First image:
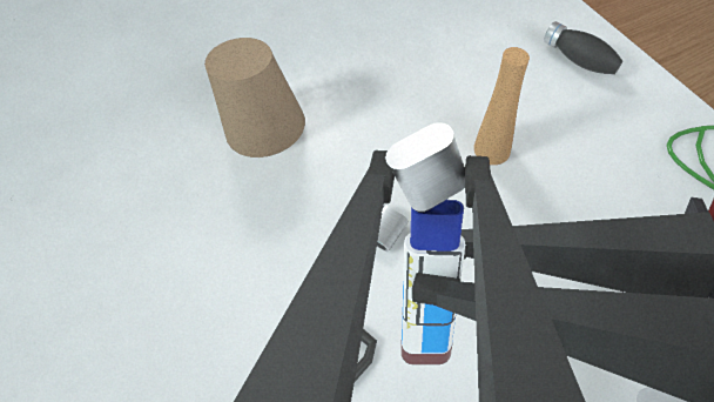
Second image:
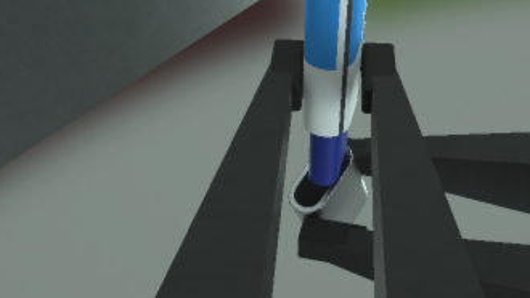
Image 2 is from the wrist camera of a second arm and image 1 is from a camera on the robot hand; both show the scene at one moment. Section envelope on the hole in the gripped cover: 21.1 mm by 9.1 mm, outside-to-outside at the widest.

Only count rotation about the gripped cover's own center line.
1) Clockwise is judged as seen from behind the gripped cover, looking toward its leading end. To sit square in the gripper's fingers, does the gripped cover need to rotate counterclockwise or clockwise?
clockwise
